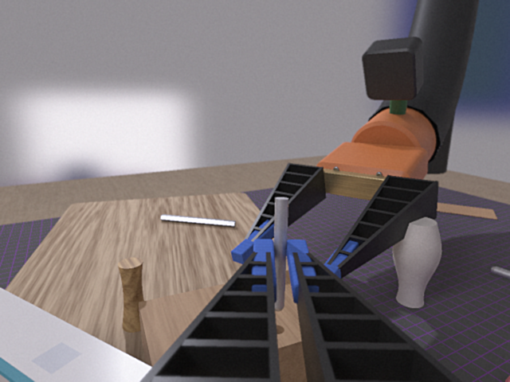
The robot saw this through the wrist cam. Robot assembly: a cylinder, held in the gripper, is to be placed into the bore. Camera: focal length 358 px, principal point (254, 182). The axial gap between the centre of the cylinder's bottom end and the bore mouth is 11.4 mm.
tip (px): (277, 310)
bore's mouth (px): (277, 329)
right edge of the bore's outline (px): (284, 329)
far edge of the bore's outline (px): (277, 324)
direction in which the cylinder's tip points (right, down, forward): [-0.03, 0.99, 0.12]
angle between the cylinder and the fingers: 98°
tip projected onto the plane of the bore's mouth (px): (277, 331)
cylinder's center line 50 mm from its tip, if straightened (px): (280, 208)
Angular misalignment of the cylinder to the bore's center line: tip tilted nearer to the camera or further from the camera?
nearer
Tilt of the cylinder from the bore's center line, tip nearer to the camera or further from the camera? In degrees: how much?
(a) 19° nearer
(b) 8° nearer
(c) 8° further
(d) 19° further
b
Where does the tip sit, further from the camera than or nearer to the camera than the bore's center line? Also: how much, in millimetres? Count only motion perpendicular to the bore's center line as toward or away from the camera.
nearer, 1.9 mm
